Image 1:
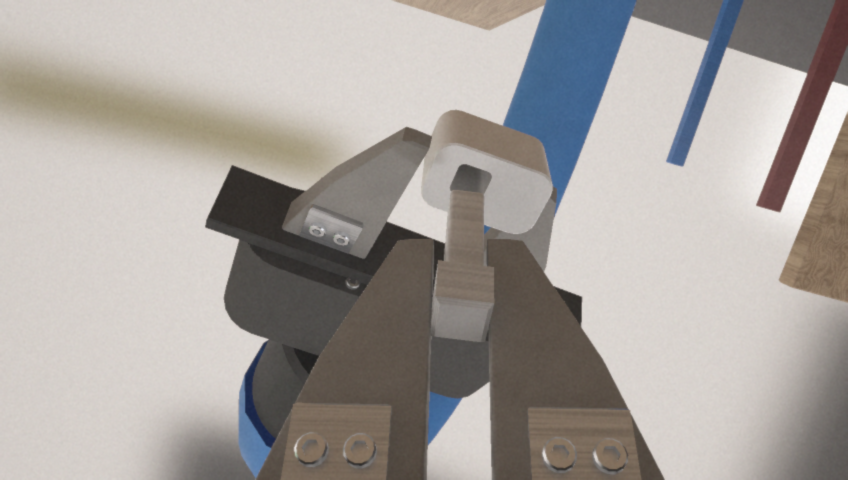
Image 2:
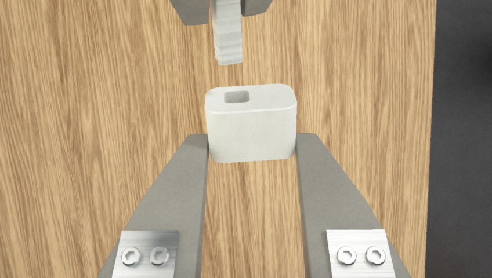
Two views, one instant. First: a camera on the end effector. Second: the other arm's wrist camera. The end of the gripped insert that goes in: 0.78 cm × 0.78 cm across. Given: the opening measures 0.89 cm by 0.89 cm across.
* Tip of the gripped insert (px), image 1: [465, 204]
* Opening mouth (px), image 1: [470, 182]
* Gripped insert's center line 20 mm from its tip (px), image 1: [463, 262]
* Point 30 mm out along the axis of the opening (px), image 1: [471, 251]
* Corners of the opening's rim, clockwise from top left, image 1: [460, 162], [494, 173], [480, 202], [447, 191]
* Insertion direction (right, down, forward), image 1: [0.05, -0.56, 0.82]
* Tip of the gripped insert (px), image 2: [228, 58]
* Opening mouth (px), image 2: [236, 96]
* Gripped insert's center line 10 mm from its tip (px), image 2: [226, 29]
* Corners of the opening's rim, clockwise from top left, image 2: [223, 91], [248, 90], [250, 101], [223, 103]
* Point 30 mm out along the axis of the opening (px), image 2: [231, 8]
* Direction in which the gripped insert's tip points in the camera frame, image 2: [0.03, 0.77, 0.64]
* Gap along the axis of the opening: 13.6 mm
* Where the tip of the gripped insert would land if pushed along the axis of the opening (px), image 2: [231, 95]
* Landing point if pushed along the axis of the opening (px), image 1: [465, 176]
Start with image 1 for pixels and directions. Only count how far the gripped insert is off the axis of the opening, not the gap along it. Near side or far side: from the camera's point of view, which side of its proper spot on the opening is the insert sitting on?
Near side
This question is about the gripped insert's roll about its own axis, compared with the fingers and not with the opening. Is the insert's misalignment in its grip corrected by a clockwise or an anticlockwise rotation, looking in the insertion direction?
Anticlockwise
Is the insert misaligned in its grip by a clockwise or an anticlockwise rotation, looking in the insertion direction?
Clockwise
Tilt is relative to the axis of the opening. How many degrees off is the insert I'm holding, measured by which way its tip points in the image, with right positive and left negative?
2°
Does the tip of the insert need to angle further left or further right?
Further left
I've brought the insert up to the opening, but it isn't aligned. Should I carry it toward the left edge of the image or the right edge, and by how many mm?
The right edge, 1.2 mm
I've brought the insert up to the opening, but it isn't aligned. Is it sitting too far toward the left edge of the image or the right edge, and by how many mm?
The left edge, 1.2 mm
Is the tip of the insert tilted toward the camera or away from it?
toward
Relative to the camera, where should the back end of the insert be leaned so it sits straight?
Toward the camera
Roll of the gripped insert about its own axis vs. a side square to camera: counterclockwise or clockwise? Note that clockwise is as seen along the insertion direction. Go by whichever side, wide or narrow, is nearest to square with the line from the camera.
Clockwise
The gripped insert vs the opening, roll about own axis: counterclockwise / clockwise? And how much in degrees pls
14 degrees counterclockwise
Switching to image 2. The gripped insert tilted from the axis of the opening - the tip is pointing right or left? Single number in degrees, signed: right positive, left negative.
-1
